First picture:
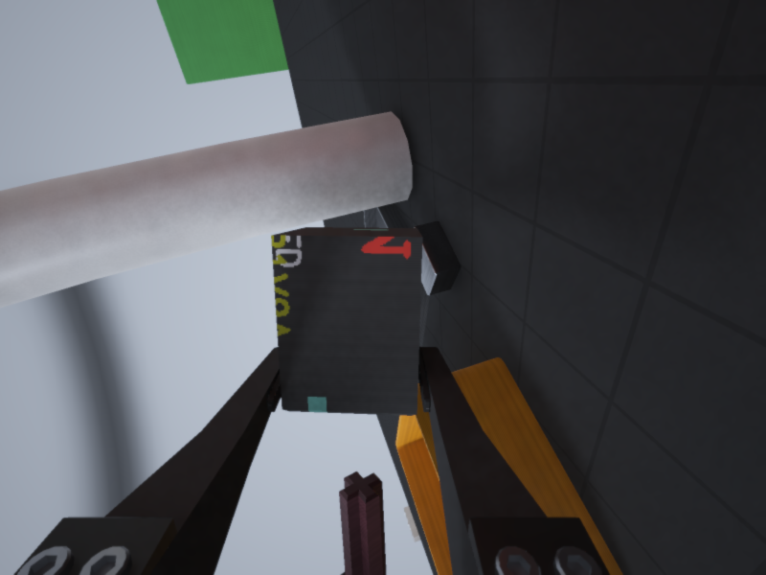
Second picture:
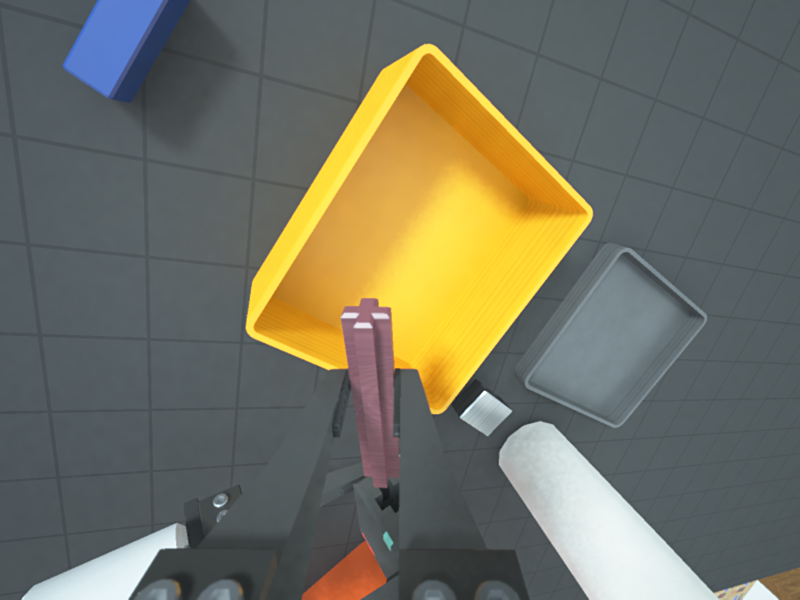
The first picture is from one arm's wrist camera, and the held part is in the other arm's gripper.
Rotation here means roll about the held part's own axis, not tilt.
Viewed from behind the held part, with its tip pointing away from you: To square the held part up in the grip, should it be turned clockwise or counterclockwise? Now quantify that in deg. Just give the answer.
3.7° counterclockwise

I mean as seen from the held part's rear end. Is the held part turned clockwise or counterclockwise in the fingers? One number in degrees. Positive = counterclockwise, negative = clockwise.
-3.7
